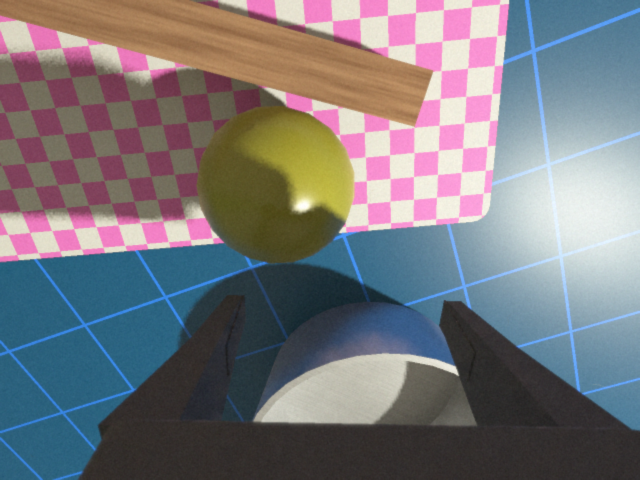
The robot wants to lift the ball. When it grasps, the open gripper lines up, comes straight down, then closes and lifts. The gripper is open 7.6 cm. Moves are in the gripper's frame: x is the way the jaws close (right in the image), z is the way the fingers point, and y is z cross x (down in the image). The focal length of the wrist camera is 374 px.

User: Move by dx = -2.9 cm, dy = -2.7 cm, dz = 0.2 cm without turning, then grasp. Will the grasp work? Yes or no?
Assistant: No

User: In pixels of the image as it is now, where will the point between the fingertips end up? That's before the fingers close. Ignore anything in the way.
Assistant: [268, 242]

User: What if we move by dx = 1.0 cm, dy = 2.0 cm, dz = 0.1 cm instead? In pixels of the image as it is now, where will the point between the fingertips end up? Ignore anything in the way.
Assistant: [364, 349]

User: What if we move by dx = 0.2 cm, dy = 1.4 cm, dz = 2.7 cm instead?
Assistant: [343, 304]
